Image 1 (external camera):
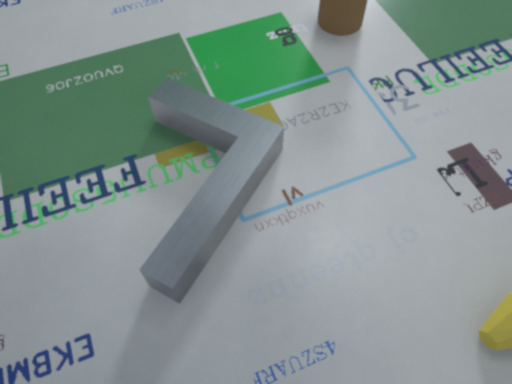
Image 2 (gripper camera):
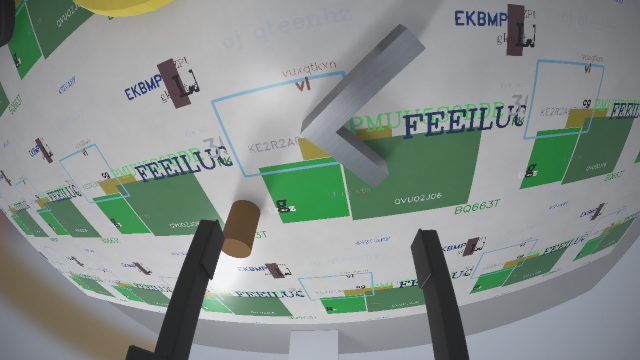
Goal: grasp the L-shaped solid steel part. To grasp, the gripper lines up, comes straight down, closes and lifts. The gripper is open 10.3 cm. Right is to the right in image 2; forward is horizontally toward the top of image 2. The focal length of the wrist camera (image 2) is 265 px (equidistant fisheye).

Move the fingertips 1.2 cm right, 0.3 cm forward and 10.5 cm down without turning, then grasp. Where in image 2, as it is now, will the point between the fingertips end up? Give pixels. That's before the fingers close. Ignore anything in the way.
(338, 128)

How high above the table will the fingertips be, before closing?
0.9 cm

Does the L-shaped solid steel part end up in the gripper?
Yes.

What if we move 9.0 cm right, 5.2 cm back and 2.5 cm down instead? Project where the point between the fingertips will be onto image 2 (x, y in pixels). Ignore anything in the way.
(438, 250)

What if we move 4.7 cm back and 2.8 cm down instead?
(319, 244)

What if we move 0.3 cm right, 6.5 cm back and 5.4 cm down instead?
(323, 231)

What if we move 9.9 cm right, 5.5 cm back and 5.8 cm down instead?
(436, 220)
